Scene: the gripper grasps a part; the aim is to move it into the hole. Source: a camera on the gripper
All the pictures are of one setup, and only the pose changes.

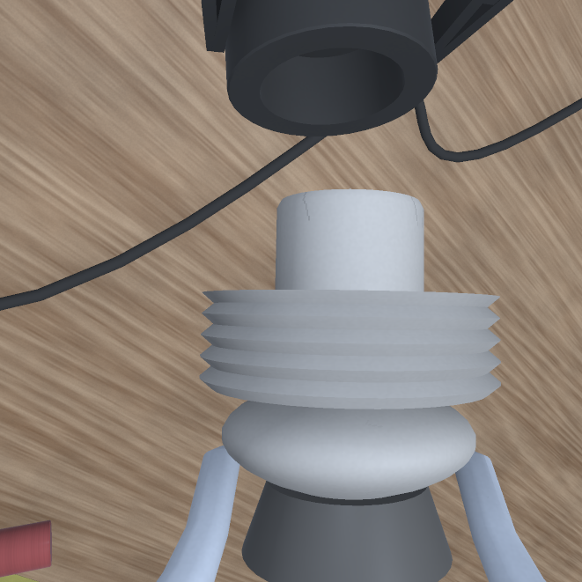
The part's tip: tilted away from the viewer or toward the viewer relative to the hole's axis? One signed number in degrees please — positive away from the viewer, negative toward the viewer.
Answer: -8
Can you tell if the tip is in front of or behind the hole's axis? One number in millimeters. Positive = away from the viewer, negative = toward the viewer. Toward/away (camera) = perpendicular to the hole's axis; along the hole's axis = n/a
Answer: -3.6
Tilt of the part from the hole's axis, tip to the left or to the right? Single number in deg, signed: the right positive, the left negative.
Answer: 6
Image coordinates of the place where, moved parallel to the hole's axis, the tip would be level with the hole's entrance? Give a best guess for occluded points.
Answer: [338, 81]
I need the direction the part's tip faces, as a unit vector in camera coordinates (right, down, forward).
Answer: [0.02, -1.00, 0.09]

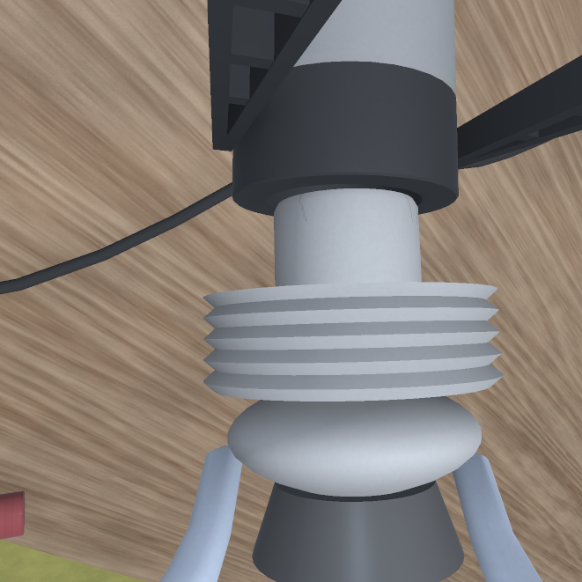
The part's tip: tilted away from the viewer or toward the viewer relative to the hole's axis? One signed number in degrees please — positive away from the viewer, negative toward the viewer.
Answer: 1
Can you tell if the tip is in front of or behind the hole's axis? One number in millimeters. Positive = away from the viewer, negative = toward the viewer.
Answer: 0.2
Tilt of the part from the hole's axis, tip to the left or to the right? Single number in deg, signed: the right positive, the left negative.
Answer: -2
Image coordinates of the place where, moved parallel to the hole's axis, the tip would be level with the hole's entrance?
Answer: [345, 202]
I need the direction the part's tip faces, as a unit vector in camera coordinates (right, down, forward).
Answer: [-0.03, -0.99, 0.13]

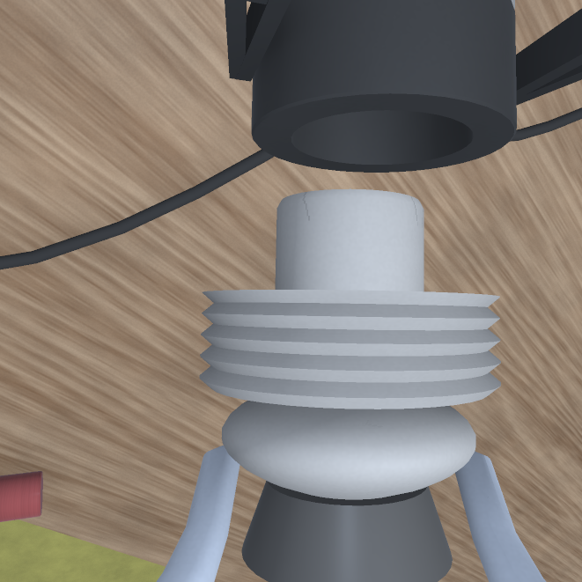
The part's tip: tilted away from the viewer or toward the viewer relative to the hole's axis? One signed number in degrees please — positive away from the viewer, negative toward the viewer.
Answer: 0
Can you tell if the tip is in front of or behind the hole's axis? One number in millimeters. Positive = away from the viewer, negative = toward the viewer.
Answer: 14.5
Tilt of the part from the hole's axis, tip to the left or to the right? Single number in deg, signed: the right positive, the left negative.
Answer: 0
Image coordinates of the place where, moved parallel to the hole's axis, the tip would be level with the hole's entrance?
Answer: [350, 163]
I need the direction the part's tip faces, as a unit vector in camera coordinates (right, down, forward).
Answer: [0.02, -1.00, 0.09]
